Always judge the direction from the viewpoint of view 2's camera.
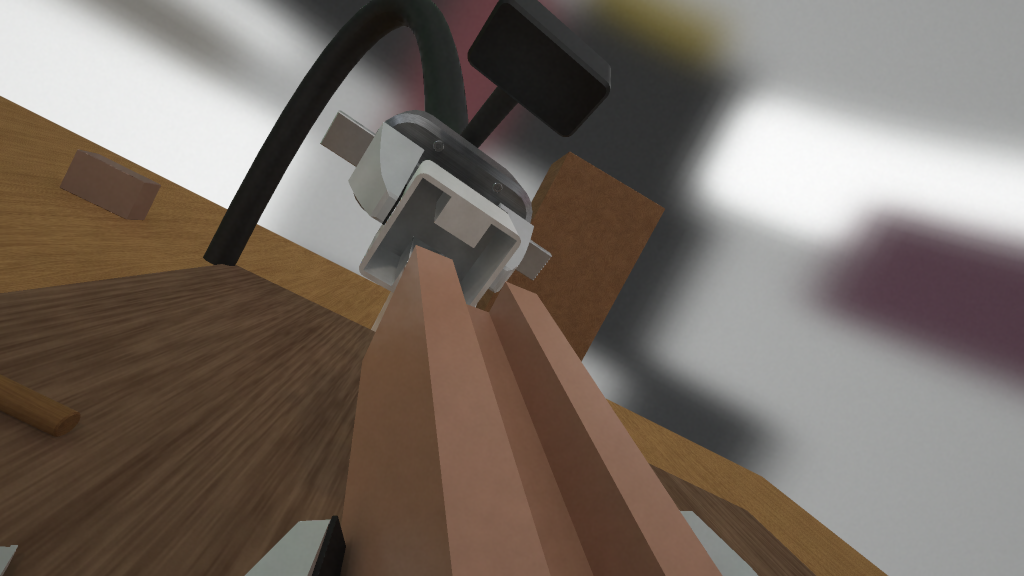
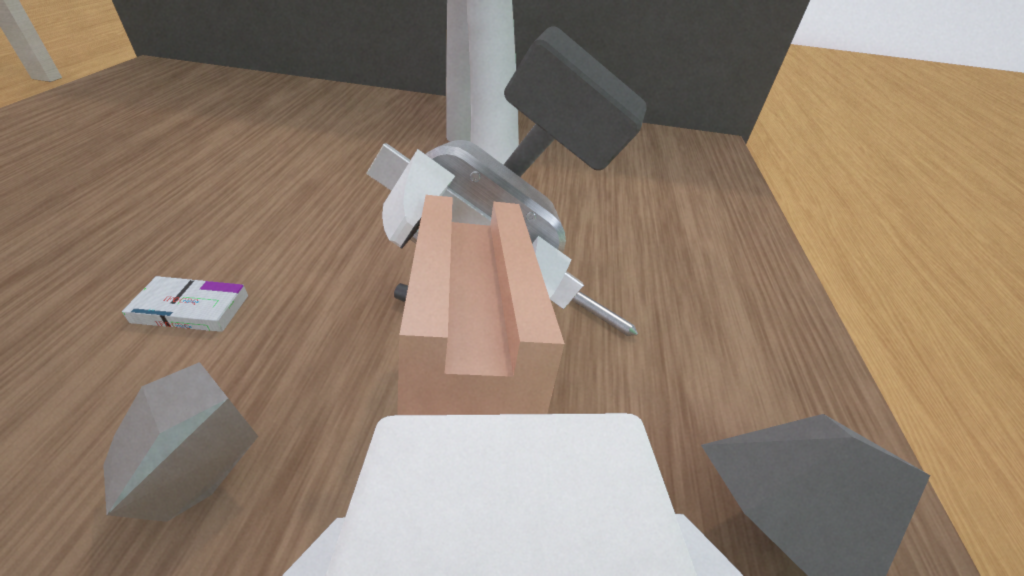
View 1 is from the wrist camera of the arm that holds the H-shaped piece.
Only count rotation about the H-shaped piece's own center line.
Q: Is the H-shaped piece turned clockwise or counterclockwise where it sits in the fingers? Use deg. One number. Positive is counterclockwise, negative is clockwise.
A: +28
